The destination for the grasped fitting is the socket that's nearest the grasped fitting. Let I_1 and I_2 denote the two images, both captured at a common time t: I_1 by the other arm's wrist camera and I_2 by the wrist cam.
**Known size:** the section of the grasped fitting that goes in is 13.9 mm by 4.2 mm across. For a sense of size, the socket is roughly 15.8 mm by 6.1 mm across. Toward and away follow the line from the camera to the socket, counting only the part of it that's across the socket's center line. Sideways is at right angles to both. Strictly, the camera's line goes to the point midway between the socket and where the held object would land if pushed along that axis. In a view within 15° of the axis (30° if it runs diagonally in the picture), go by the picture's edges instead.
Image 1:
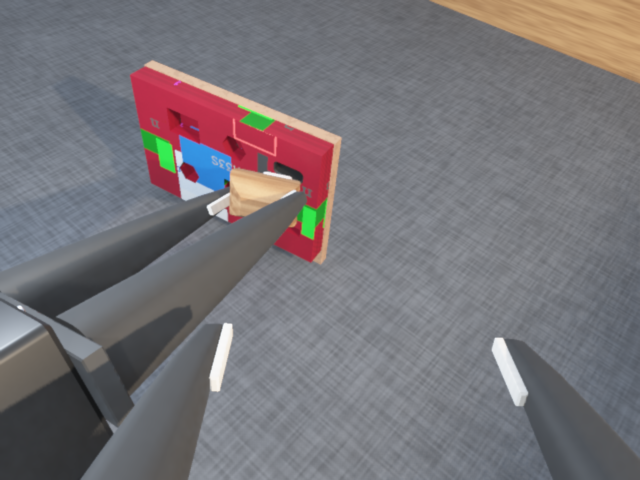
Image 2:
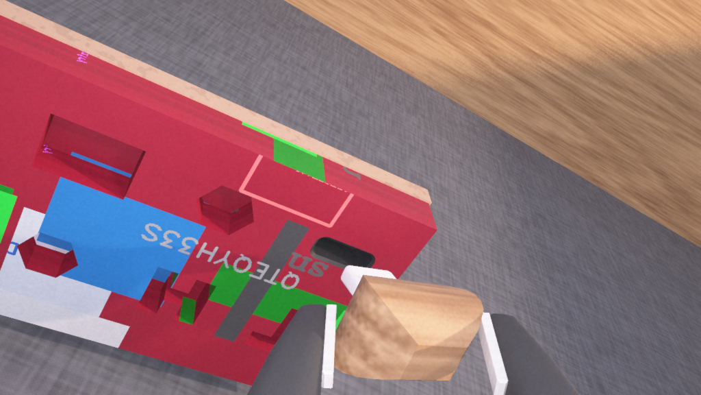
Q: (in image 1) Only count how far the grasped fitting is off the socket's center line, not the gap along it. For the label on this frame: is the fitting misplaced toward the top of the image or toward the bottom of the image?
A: Top
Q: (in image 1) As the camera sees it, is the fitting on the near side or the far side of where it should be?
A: the near side
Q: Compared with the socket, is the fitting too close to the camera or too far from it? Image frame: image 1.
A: Too close
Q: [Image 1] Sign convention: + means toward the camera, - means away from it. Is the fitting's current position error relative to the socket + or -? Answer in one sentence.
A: The error is +.
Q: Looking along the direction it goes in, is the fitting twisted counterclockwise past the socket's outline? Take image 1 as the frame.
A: Yes.
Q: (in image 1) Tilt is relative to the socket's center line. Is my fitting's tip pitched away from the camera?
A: Yes.
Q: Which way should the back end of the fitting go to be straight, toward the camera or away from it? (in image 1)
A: Away from the camera, by 19°.
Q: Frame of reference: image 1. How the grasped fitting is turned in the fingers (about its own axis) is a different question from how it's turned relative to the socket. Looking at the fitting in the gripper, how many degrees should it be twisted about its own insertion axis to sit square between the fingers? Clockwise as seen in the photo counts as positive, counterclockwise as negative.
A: -22°
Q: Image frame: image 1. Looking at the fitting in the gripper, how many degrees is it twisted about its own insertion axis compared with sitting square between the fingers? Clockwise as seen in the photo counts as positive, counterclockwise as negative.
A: 22°
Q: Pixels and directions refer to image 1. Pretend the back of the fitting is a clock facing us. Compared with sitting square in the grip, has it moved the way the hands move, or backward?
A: It has moved the way the hands move, 22°.
